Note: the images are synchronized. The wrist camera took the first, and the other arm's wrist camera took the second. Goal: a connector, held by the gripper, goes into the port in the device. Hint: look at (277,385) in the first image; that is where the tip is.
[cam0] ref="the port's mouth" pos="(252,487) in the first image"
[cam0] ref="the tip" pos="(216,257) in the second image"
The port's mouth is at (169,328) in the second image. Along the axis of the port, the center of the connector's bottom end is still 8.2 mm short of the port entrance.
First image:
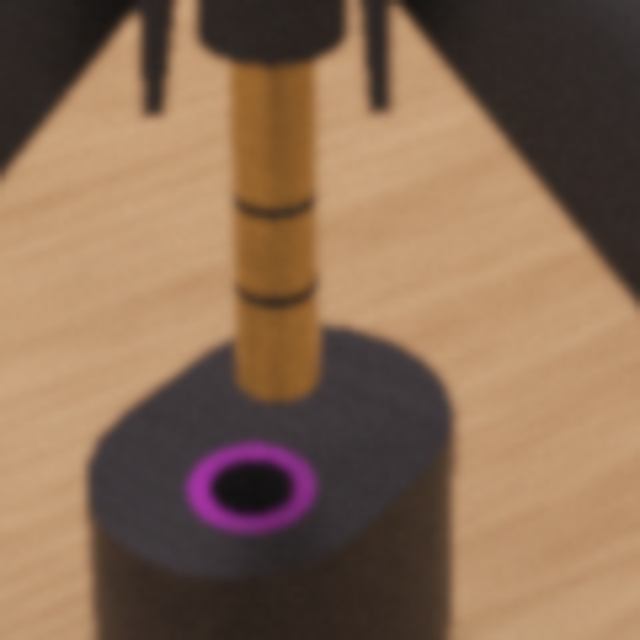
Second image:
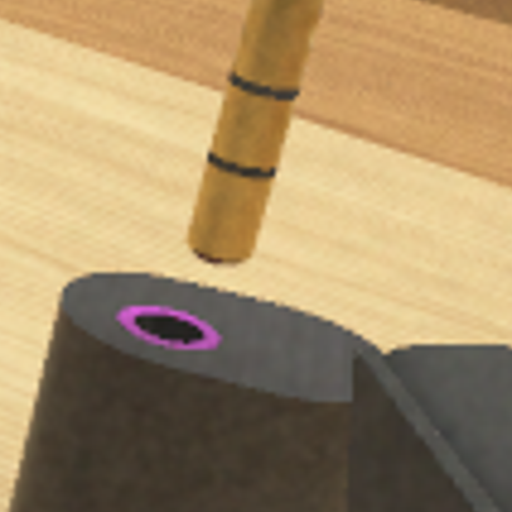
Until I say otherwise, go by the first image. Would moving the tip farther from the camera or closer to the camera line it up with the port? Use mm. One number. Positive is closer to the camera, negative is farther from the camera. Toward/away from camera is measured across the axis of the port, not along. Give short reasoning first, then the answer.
The first image: tip at (277,385), port at (252,487)
The second image: tip at (216,257), port at (169,328)
Let g be the gap along the axis, d the offset away from the first image's camera, and s the offset to the right in the first image
s ≈ 2.1 mm
In the first image it looks 7.3 mm out along the axis: 0.77 g + 0.63 d - 0.01 s = 7.3
In the second image it looks 2.5 mm across the axis (right is positive): 0.76 d + 0.65 s = 2.5
Solving: g = 8.3 mm, d = 1.5 mm
Answer: 1.5
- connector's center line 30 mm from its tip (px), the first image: (271,31)
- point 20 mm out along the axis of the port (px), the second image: (222,129)
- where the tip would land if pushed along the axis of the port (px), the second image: (194,337)
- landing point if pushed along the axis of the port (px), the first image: (279,474)
